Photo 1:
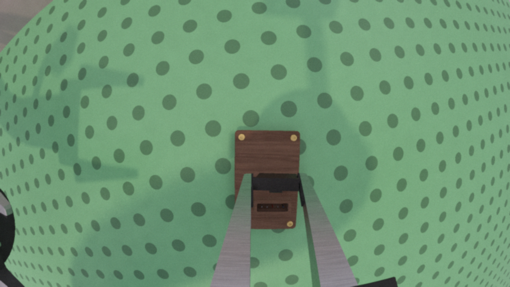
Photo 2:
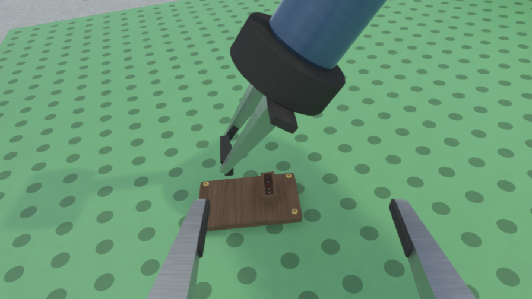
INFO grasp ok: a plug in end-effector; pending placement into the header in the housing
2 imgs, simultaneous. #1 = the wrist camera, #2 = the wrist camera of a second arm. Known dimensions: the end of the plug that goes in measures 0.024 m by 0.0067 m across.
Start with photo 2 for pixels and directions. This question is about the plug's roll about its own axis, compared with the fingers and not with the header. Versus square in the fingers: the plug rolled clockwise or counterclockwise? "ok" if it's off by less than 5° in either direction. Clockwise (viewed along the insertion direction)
ok
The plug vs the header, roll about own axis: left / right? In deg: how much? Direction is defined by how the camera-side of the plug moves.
1° right
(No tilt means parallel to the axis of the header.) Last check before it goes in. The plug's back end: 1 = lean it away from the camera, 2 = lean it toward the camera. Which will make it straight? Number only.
1
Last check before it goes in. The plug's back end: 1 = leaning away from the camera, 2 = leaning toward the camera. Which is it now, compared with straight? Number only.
2
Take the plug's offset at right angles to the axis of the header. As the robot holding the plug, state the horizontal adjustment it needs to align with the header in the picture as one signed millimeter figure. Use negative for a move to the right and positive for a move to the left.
-28.9 mm
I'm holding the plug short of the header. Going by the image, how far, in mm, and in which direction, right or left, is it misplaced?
28.9 mm, left
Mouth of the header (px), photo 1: [272, 207]
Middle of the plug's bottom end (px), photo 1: [277, 178]
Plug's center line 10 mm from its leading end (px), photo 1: [276, 181]
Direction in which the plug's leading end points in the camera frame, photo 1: [0.16, -0.03, 0.99]
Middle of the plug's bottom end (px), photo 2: [229, 163]
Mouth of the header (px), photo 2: [268, 183]
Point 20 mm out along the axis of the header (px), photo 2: [266, 165]
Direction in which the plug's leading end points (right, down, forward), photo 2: [0.09, 0.66, 0.75]
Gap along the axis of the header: 25.3 mm
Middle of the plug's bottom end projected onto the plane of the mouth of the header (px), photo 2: [233, 186]
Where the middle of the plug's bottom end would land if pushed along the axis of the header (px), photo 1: [274, 171]
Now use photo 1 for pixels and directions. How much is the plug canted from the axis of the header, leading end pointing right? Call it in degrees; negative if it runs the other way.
8
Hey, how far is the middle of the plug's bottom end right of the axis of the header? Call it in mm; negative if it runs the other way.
9.3
